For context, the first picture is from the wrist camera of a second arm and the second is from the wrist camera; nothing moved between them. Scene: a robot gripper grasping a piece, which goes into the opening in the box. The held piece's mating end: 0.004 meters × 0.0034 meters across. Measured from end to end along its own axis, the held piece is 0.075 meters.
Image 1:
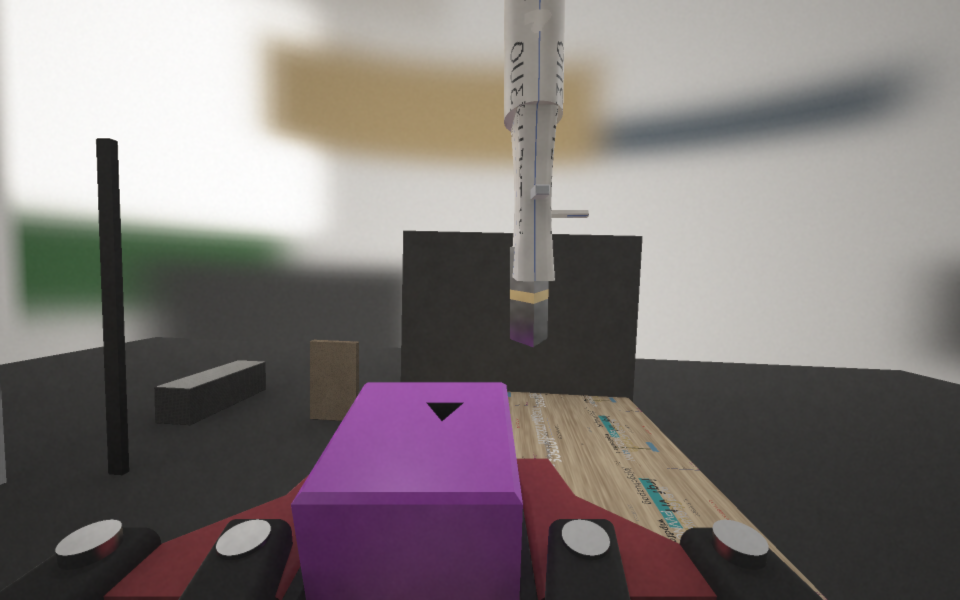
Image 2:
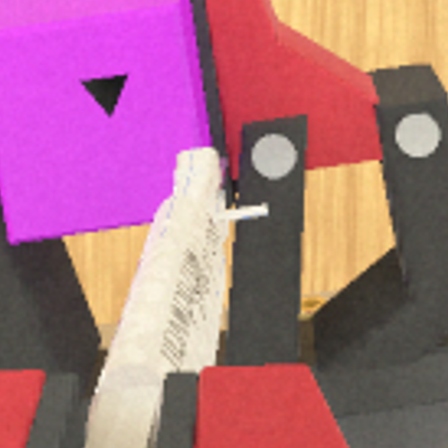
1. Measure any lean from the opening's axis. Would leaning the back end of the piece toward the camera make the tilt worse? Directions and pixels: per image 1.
No
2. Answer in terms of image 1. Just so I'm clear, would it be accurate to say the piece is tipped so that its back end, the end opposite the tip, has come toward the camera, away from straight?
No
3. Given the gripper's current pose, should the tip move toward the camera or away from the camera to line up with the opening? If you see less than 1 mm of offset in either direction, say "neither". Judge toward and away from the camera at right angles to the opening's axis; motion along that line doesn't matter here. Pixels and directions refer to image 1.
away
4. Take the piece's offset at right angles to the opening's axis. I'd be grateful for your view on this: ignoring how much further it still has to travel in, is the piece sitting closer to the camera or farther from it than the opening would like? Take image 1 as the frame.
closer
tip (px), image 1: [530, 341]
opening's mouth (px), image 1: [444, 408]
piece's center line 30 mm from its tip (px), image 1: [533, 19]
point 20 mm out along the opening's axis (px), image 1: [439, 244]
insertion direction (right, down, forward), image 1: [0.00, 0.96, 0.26]
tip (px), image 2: [207, 173]
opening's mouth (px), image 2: [106, 91]
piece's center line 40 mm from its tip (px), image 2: [159, 381]
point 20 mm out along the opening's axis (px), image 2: [76, 177]
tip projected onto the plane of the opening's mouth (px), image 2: [212, 127]
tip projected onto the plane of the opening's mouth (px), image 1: [526, 433]
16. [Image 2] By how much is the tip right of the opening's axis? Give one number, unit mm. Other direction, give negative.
+10.7
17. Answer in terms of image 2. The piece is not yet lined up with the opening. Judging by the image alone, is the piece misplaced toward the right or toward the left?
Toward the right
